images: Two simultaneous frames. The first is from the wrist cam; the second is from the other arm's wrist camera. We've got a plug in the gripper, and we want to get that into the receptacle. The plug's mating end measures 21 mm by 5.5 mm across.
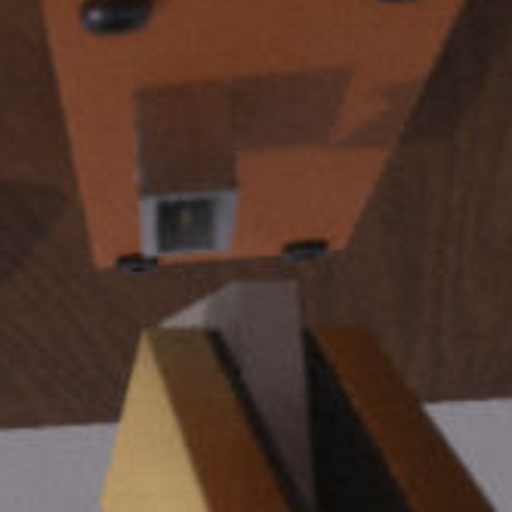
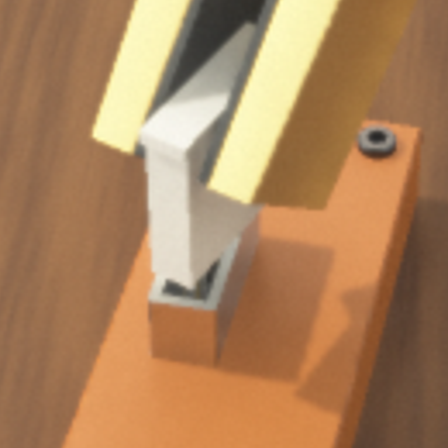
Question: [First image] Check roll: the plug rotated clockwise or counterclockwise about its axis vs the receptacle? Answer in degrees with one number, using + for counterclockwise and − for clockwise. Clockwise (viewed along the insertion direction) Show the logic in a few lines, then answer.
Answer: Across its leading end, its midline runs from x=195, y=300 to x=251, y=300
Matched to the receptacle, that would run from x=194, y=302 to x=253, y=298
So it's rolled about 19° clockwise
Answer: -19
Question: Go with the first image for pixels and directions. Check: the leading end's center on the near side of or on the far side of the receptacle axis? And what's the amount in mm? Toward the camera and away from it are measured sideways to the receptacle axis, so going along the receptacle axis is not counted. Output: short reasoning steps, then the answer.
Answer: The first image: leading end at x=223, y=300, receptacle at x=187, y=226
The second image: leading end at x=219, y=228, receptacle at x=205, y=237
Let g be the gap along the axis, d the offset away from the first image's camera, and s the offset to the right in the first image
s ≈ 2.8 mm
In the first image it looks 7.5 mm out along the axis: 0.97 g + 0.23 d = 7.5
In the second image it looks 1.0 mm out along the axis: 0.71 g - 0.69 d - 0.16 s = 1.0
Solving: g = 6.6 mm, d = 4.7 mm
Answer: 4.7 mm to the far side
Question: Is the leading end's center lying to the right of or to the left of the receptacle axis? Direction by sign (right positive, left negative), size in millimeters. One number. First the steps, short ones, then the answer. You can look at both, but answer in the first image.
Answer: Leading end at x=223, y=300, receptacle at x=187, y=226
Gap along the axis ≈ 6.6 mm
Pushed straight in, it lands at x=218, y=234
Its miss has a component of 30.9 px right
Scale that way ≈ 10.85 px/mm
Offset = 30.9 / 10.85 = 2.8 mm
Answer: 2.8
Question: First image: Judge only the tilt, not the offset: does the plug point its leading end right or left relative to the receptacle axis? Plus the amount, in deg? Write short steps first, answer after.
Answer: Leading end at x=223, y=300
10 mm back along its center line: x=230, y=402
If it were straight, that would be at x=230, y=402
The difference has a component of 0.0 px right
At about 10.96 px/mm, that's 0.0 / 10.96 = 0.0 mm
Its rear end leans asin(0.0 / 10) = 0° that way
Answer: 0°
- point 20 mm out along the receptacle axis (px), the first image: x=201, y=433
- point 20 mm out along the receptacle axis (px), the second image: x=202, y=119
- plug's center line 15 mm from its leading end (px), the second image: x=218, y=138
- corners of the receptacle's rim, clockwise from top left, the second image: x=203, y=177, x=247, y=184, x=206, y=301, x=160, y=294
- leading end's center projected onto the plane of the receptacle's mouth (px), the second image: x=220, y=266
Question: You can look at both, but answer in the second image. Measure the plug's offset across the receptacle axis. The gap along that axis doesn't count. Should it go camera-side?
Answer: No.
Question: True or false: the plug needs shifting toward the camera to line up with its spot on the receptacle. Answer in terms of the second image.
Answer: False
